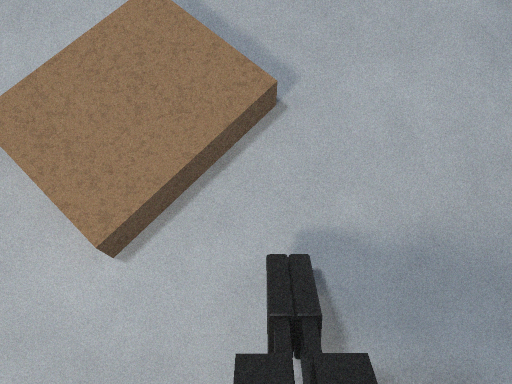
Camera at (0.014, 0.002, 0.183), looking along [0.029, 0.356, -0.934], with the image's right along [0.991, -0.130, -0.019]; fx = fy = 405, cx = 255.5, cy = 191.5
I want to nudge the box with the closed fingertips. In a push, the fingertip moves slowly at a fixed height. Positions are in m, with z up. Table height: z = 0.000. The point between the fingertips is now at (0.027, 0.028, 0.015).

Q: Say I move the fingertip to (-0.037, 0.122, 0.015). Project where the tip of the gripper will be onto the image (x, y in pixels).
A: (127, 101)

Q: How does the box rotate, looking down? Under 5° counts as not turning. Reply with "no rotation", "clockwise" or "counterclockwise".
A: no rotation

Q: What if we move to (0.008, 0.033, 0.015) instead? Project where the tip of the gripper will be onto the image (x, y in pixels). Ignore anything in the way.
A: (241, 269)

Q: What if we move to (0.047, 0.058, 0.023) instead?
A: (323, 194)
